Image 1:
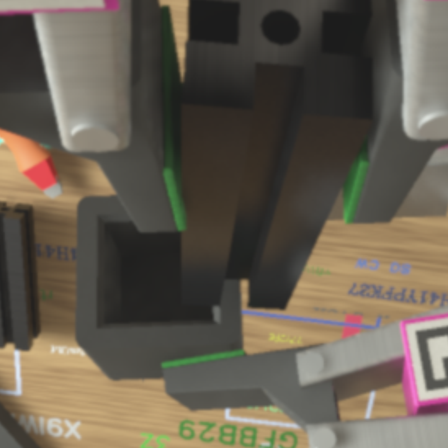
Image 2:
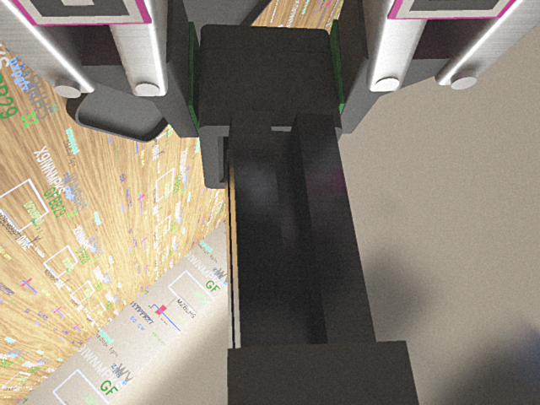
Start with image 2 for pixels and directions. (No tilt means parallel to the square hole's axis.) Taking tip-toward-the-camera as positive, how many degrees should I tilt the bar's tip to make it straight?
6 degrees

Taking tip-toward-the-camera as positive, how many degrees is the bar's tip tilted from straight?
-6 degrees

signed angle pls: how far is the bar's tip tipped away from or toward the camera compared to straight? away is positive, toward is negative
+6°

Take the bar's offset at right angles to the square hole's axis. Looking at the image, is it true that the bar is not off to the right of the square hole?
No

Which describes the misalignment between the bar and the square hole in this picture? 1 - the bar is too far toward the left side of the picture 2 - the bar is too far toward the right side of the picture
2

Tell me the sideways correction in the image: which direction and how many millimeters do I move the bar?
Left, 2.1 mm

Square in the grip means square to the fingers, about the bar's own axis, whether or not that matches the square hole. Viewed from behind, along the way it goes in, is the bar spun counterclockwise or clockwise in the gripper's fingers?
clockwise

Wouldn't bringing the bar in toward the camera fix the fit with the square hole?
No

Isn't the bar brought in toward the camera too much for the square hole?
Yes

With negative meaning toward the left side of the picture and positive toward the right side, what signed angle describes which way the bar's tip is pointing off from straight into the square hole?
-2°

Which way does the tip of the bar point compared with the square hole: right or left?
Left

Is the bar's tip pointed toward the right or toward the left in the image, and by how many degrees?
Toward the left, 2°

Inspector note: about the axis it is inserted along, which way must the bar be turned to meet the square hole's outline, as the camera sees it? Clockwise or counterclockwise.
counterclockwise

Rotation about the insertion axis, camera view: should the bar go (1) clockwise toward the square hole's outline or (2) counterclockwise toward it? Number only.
2

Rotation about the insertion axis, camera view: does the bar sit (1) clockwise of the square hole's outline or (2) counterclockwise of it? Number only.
1
